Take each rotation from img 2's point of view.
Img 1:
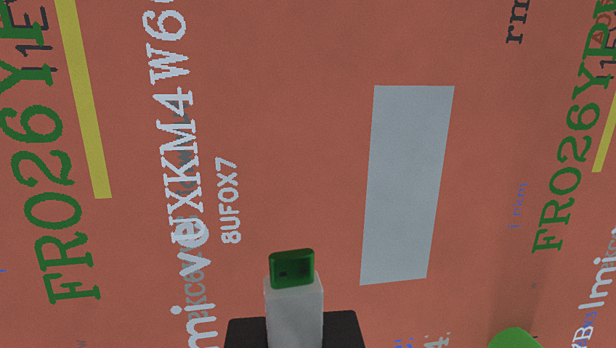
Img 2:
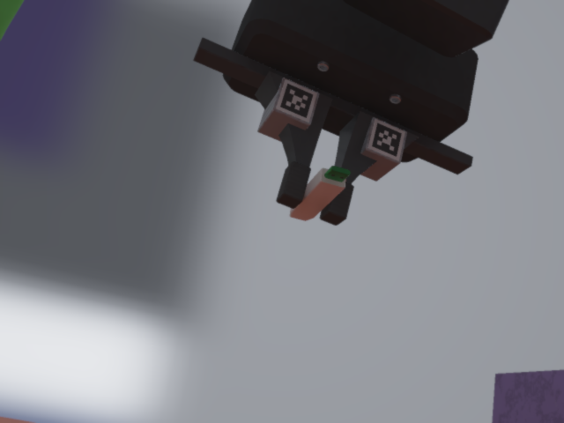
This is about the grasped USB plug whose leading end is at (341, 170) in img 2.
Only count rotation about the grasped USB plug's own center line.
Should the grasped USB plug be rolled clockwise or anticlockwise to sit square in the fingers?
clockwise
